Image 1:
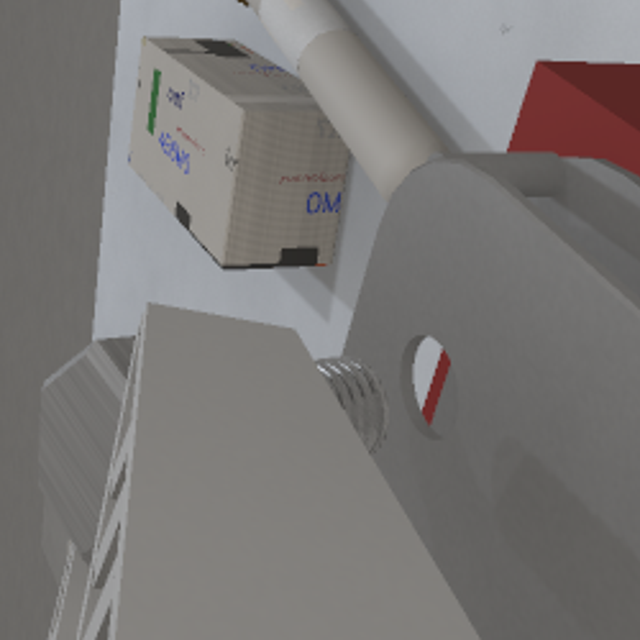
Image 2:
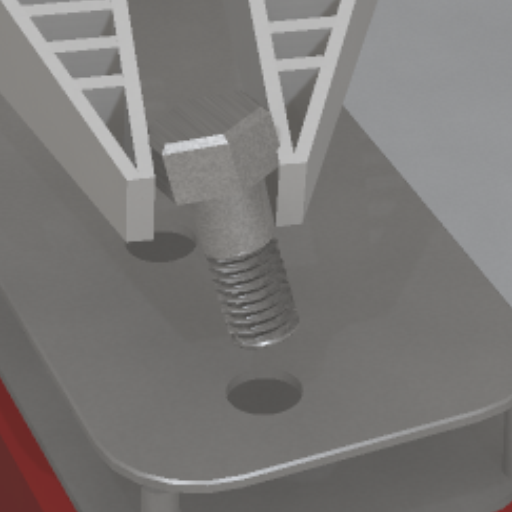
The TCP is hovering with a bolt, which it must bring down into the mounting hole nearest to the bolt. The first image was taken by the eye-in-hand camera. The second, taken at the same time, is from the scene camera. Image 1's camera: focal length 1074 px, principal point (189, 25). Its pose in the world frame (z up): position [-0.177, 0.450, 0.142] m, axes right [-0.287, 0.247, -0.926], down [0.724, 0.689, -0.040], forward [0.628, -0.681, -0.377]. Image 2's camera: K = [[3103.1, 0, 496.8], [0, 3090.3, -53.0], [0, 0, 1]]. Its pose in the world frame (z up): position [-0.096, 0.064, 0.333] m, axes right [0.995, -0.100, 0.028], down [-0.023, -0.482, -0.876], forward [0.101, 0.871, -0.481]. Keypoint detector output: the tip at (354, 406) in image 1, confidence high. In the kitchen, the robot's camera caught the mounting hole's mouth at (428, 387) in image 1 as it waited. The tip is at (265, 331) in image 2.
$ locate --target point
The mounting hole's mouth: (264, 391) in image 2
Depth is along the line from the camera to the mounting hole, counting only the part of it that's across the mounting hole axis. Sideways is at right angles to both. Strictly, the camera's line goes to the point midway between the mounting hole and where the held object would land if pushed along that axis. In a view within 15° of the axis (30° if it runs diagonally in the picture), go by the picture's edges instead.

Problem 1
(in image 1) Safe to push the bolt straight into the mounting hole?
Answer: Not yet. Tilt the bolt's back end 2° toward the top of the picture and 17° away from the viewer, pivoting on its tip. Shift the bolt 1.1 mm toward the top of the picture. Then slide it straight in.

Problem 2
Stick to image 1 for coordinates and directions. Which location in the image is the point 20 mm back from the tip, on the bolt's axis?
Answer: (201, 432)

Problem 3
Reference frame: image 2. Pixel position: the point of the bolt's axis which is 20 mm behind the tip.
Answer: (227, 201)

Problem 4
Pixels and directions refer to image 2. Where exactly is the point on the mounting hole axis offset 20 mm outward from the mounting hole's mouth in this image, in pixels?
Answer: (263, 270)

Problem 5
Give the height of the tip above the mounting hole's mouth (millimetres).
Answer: 9.1

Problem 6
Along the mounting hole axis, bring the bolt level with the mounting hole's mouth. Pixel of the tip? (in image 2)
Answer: (266, 386)

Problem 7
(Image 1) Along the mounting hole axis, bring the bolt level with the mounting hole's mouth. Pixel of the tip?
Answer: (431, 398)
